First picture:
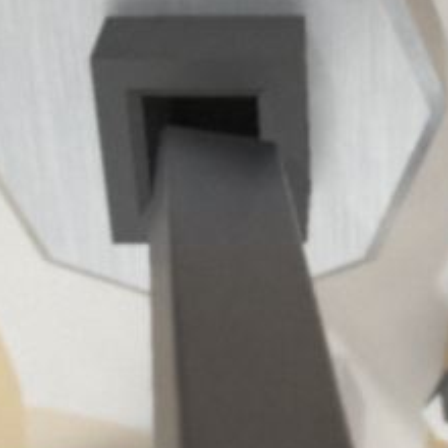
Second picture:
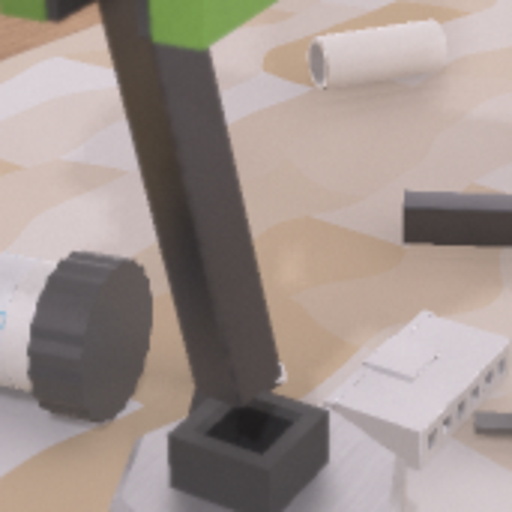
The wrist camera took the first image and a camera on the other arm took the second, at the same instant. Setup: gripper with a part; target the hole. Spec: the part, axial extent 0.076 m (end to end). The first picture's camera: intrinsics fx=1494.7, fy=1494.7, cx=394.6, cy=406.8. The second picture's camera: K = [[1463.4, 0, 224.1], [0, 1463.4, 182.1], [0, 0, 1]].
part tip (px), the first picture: (213, 189)
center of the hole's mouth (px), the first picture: (202, 154)
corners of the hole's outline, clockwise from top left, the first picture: (139, 101), (257, 100), (263, 205), (150, 206)
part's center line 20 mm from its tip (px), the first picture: (225, 286)
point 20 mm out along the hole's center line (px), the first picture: (179, 269)
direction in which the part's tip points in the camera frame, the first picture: [-0.15, -0.49, 0.86]
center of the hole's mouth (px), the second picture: (248, 422)
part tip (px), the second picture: (239, 382)
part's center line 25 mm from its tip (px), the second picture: (205, 240)
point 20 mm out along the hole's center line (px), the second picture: (246, 308)
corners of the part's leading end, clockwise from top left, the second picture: (193, 390), (238, 357), (284, 374), (240, 409)
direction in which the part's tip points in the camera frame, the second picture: [0.20, 0.88, 0.43]
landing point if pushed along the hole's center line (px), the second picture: (240, 419)
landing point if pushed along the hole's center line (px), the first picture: (219, 153)

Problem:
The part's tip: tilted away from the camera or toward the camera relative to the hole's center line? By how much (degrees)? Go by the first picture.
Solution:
8.1° away

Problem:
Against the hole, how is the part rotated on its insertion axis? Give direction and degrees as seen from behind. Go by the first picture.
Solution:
Clockwise 12.2°

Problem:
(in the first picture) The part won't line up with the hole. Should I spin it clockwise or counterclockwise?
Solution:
Spin it 12.2° counterclockwise.

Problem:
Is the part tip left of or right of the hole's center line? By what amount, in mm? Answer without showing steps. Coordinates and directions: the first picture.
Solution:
1.5 mm right

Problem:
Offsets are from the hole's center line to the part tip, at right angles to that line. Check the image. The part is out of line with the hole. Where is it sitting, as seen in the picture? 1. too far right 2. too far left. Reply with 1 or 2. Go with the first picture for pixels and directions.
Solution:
1

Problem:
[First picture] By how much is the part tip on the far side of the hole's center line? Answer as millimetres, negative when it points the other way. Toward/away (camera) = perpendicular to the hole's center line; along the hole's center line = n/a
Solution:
-0.4

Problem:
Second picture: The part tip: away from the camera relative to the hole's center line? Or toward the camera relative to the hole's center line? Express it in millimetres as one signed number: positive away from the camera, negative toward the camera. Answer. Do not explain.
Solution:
0.8
